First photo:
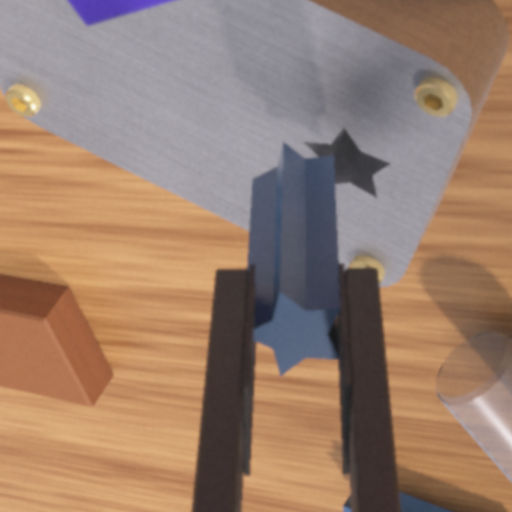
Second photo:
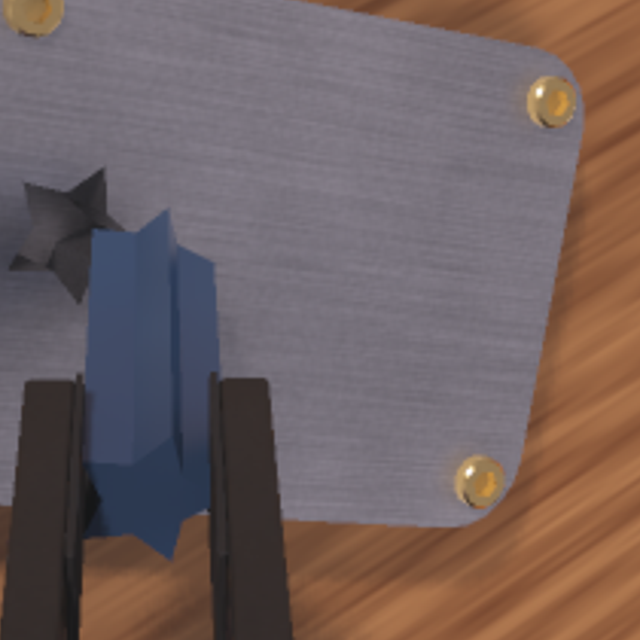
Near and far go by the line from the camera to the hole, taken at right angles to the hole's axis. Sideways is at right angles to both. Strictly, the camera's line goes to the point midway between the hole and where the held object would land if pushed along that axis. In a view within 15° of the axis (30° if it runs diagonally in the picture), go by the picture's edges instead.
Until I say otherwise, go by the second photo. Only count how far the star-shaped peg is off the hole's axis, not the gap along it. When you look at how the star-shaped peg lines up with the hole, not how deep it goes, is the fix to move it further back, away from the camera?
No
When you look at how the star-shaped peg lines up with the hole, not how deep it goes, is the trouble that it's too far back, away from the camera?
Yes
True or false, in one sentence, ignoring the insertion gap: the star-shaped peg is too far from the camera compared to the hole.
True, it is too far from the camera.
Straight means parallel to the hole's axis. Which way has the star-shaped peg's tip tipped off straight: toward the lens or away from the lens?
Away from the lens, by 14°.
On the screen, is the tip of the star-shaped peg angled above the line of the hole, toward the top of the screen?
Yes
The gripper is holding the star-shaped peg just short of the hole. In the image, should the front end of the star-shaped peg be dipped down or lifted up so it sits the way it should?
down
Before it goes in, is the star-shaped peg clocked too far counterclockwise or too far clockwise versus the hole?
counterclockwise
